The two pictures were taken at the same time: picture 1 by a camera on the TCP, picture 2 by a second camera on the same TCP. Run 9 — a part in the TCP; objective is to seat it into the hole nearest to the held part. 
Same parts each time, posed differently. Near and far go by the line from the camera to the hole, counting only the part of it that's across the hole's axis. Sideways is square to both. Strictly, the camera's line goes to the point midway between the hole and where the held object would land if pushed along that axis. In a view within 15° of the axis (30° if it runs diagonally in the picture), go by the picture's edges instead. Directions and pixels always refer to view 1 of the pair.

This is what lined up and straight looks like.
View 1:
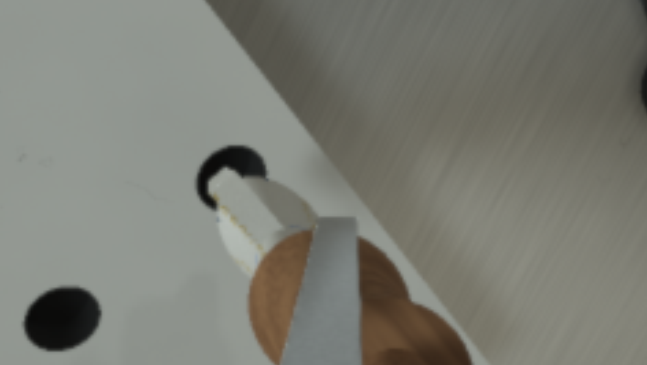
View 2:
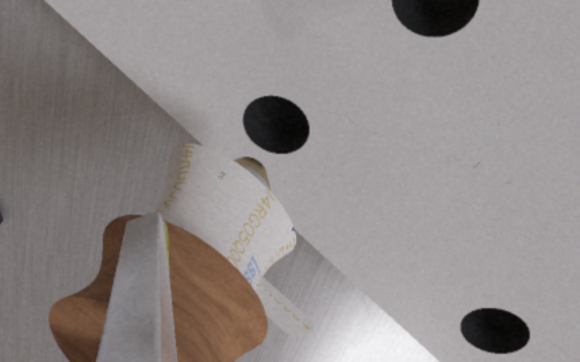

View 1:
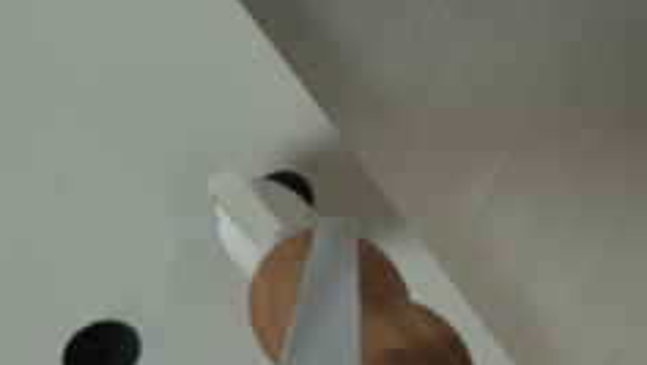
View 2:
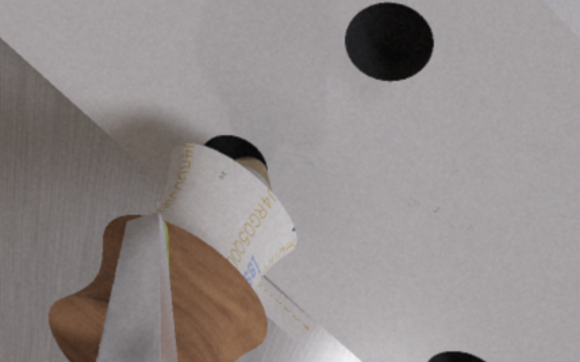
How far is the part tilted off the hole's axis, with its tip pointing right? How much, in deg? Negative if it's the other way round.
0
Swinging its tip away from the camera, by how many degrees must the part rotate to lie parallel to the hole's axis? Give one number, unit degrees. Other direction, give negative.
0
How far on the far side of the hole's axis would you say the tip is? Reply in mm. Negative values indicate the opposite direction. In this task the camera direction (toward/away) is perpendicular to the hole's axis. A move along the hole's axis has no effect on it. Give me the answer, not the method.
-2
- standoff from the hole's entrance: 2 mm

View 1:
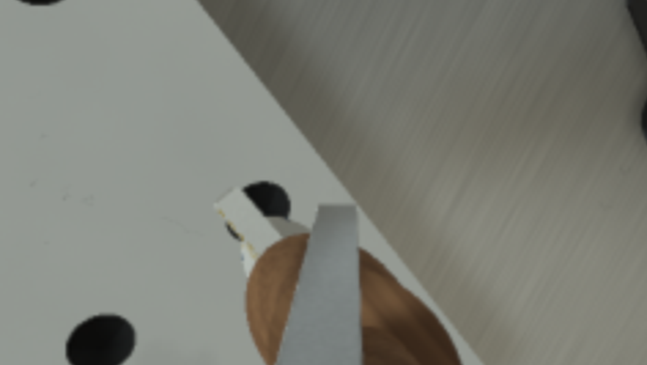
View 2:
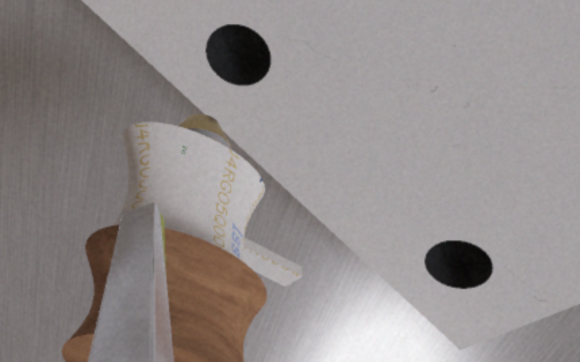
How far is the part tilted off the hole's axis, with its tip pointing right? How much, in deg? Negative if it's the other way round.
0
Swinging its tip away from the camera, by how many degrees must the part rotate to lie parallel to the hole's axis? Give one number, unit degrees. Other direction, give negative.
-19
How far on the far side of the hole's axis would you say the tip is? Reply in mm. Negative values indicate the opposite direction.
-1
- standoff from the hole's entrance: 25 mm

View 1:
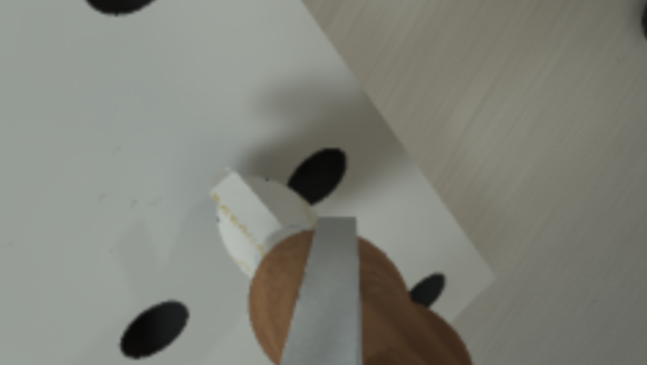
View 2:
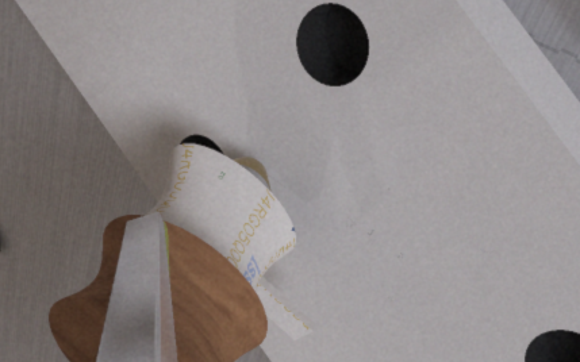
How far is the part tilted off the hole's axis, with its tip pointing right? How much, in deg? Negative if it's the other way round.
1
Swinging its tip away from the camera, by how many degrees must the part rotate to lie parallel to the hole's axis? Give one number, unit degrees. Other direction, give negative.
-21
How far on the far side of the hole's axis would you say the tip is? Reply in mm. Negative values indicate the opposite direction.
-7
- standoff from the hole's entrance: 3 mm
